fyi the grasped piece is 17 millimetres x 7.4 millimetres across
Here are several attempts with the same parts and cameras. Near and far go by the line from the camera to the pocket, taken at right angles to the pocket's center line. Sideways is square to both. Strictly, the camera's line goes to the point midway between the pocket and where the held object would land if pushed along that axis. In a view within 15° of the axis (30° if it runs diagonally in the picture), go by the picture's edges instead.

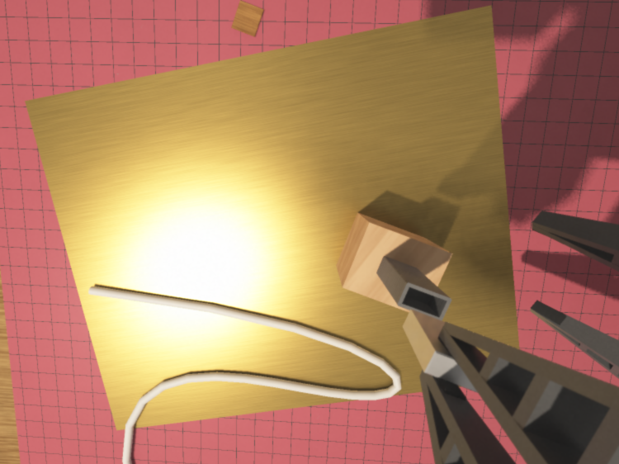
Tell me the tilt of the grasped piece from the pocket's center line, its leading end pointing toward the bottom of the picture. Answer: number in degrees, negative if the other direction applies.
-2

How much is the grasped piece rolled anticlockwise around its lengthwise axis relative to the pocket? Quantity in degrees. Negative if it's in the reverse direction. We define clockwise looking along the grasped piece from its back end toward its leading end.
0

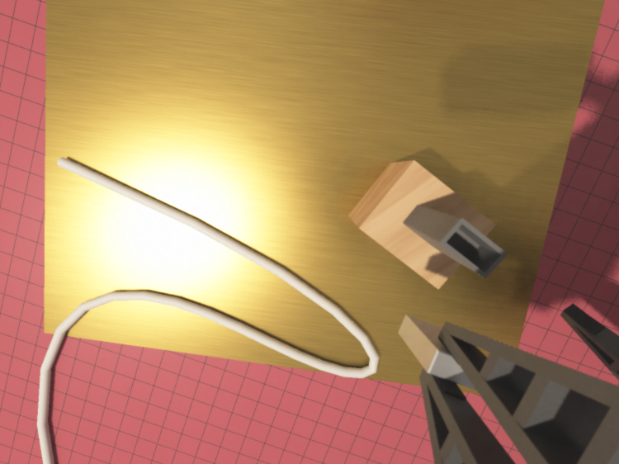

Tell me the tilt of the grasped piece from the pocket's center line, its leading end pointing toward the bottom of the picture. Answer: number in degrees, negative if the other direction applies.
3

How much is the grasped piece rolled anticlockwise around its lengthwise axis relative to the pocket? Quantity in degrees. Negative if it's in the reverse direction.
17

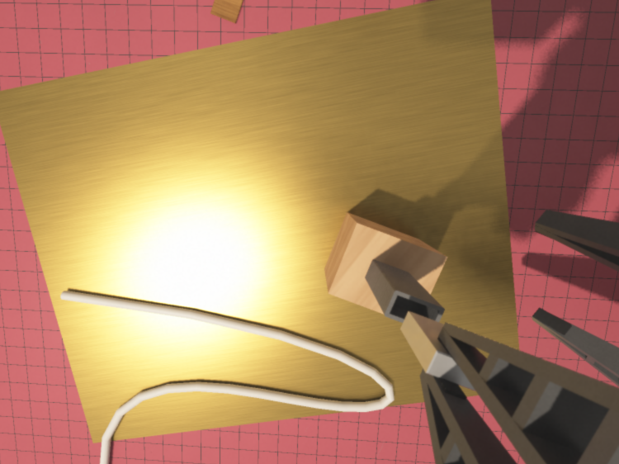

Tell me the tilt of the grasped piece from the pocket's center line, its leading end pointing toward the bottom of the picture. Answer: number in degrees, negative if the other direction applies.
0

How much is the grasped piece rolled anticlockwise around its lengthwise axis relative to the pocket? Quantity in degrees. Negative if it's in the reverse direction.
0

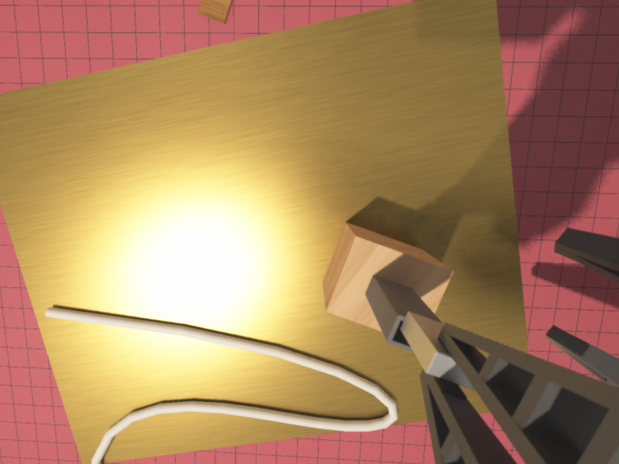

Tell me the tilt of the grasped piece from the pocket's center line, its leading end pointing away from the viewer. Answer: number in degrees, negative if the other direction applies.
0

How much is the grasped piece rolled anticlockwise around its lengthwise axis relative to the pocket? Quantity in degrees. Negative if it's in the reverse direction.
-1

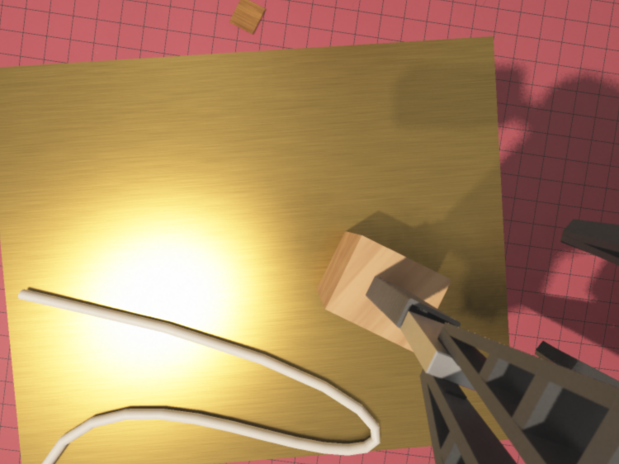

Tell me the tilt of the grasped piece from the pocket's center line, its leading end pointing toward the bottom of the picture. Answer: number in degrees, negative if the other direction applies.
-7

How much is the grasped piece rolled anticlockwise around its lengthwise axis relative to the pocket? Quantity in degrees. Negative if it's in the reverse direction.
6
